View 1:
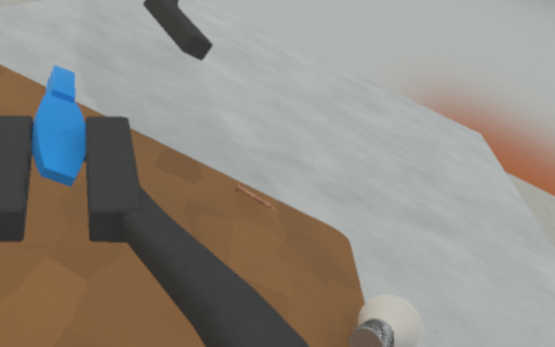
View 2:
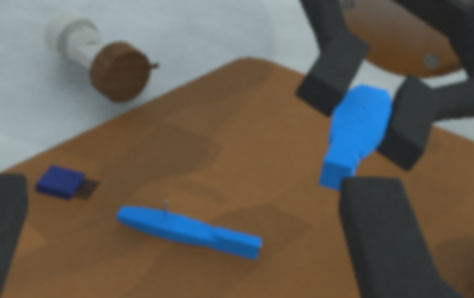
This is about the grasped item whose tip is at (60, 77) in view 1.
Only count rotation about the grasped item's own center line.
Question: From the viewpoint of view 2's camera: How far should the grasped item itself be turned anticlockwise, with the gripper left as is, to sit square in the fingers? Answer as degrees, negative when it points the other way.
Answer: -22

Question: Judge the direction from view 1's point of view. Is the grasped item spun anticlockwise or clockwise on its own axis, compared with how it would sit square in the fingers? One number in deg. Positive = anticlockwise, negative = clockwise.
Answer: -22

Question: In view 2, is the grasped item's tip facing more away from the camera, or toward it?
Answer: Toward
